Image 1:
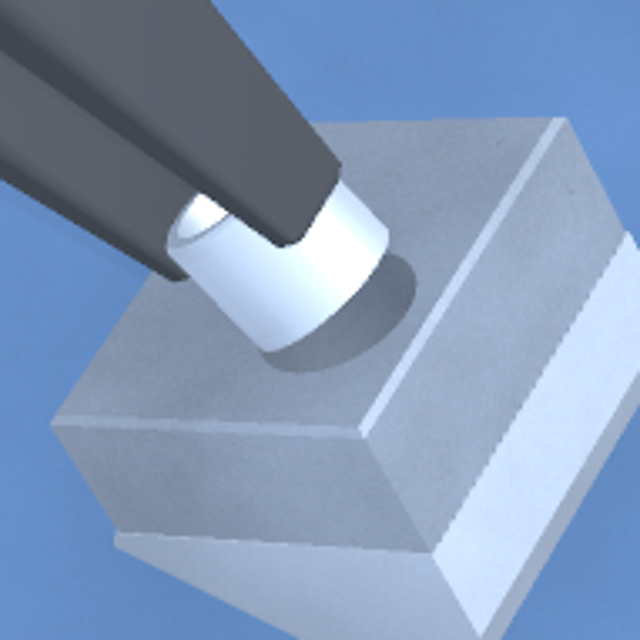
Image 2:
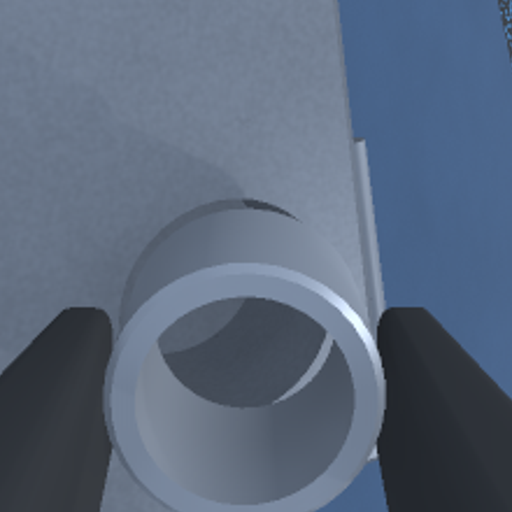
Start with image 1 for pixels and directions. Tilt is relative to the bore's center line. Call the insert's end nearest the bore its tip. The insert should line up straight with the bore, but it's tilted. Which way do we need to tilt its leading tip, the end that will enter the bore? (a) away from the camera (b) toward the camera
a
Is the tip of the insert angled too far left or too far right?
Too far right
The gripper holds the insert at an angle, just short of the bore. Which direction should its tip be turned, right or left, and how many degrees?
Left, 13 degrees
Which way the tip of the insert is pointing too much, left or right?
It points too much to the right.
